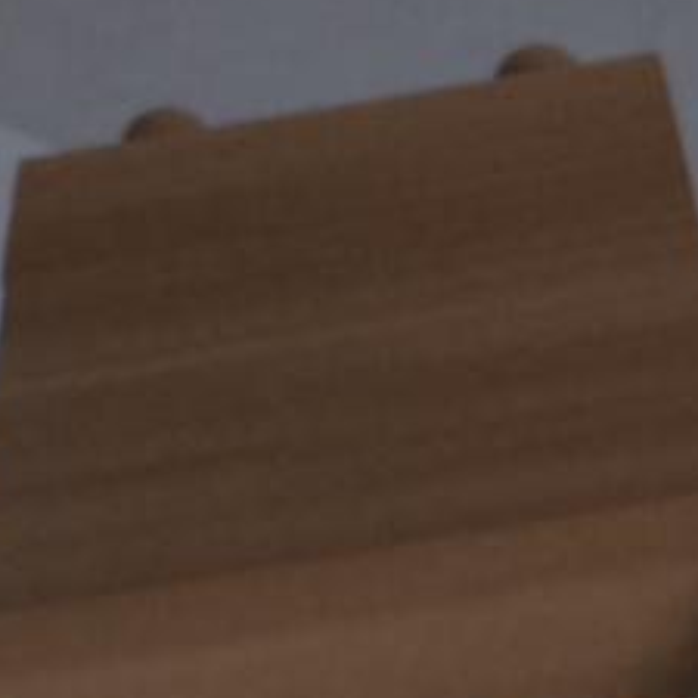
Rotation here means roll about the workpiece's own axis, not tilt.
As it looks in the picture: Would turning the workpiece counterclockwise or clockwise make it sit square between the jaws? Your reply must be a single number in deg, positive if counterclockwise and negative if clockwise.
-10
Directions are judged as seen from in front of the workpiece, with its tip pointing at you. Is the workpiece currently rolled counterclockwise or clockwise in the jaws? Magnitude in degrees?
Clockwise, 10 degrees
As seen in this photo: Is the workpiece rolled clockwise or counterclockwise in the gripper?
Counterclockwise
